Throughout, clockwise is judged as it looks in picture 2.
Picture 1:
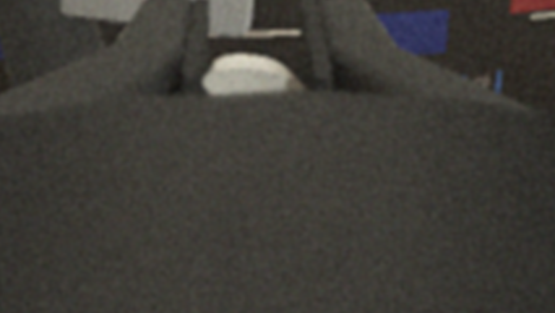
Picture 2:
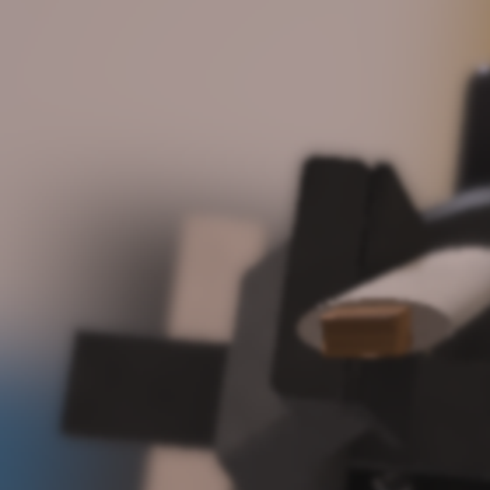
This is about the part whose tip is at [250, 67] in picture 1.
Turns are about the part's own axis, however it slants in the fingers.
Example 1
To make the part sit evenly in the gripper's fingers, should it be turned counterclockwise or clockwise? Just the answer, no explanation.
clockwise
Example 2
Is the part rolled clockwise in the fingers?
no
